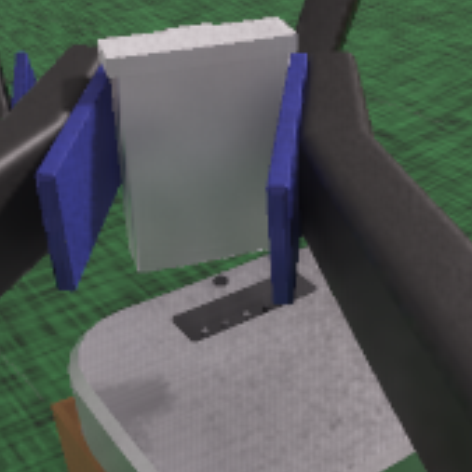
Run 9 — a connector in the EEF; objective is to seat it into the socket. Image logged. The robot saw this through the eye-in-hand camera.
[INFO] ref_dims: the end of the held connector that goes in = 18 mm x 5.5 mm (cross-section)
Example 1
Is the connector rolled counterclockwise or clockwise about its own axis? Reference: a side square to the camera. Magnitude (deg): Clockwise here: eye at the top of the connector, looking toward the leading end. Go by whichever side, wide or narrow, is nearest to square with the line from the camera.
counterclockwise, 13°
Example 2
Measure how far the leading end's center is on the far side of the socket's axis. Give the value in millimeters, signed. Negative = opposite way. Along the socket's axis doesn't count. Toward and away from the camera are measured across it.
-7.2
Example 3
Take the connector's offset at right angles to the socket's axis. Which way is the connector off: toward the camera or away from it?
Toward the camera, 7.2 mm.
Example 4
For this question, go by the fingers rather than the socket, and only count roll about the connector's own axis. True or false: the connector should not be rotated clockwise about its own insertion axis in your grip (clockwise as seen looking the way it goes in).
False
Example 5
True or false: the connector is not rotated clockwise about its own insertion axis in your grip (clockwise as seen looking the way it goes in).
True
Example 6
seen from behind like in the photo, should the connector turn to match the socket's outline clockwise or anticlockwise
anticlockwise
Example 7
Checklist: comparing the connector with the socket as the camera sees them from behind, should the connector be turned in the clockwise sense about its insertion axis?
No
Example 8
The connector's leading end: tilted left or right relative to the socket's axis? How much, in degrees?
0°
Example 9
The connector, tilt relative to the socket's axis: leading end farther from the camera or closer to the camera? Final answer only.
closer
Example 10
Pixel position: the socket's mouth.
(245, 304)
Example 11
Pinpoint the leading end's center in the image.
(213, 248)
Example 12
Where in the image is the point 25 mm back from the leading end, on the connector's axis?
(196, 37)
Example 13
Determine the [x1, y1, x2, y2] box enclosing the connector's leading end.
[128, 221, 298, 275]
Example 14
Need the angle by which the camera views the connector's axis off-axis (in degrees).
58°
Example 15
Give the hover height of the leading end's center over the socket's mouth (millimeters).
13.9 mm
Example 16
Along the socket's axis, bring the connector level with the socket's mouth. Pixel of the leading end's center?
(222, 342)
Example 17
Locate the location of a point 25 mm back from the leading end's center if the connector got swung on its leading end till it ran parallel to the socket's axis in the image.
(196, 41)
